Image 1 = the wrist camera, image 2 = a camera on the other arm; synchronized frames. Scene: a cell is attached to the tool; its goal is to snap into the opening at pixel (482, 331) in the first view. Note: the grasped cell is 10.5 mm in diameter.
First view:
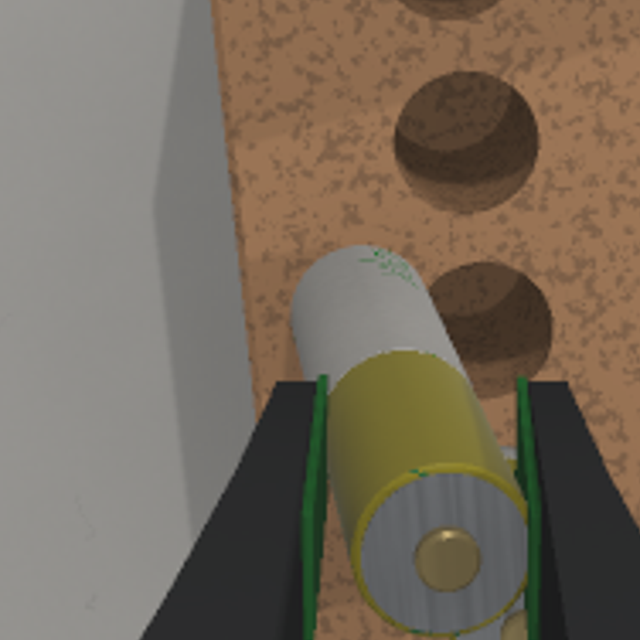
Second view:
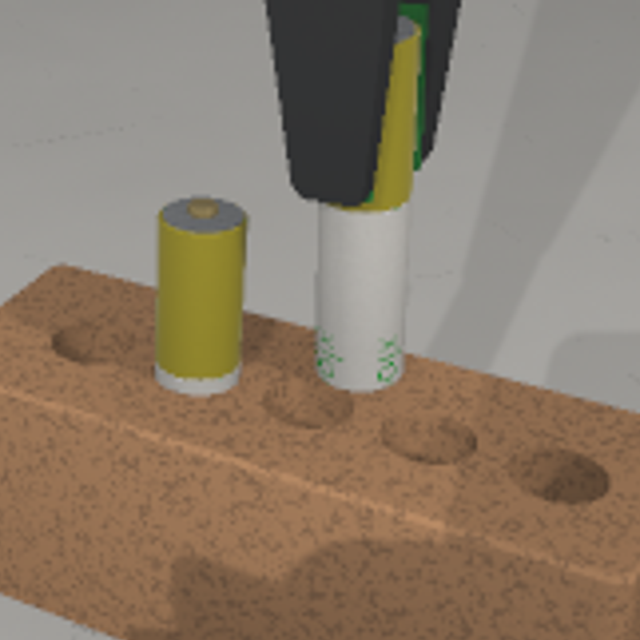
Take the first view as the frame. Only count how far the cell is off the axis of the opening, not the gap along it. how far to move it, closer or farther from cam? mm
farther, 3.7 mm
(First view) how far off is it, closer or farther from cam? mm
closer, 3.7 mm
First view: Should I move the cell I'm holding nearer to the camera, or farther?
I should move it farther.
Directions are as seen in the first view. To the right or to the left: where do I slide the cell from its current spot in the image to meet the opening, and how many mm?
To the right, 8.9 mm
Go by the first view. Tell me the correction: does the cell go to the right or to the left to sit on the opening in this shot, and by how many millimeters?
To the right, 8.9 millimeters
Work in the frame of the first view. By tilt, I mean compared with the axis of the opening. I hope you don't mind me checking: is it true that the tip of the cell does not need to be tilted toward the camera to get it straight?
Yes
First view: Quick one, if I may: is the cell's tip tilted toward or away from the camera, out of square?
Toward
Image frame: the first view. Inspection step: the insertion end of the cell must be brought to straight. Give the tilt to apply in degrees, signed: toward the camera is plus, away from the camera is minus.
-2°
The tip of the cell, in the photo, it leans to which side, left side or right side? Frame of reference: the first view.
left
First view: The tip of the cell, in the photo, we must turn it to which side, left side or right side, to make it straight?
right
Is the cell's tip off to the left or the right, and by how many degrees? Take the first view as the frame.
The left, 4°
